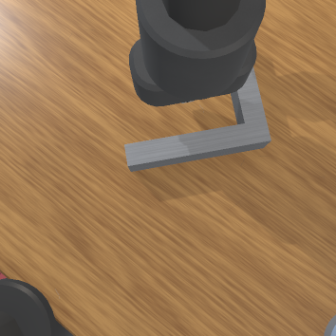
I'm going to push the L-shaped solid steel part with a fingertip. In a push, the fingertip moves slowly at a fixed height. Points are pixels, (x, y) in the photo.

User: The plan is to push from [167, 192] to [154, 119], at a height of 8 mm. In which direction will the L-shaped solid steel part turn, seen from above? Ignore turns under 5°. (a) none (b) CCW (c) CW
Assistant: c

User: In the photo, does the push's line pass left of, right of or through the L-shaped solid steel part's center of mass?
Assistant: Left of it

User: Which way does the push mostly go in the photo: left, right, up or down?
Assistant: up
